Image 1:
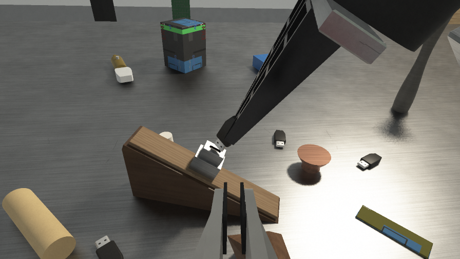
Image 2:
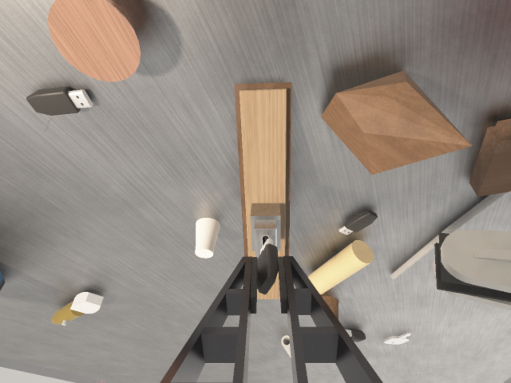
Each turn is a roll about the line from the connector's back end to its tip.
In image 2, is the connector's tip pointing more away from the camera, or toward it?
Away
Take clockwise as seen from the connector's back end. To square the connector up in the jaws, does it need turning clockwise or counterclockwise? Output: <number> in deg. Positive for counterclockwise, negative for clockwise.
30
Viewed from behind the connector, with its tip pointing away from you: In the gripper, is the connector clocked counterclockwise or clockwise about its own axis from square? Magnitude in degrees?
Clockwise, 30 degrees
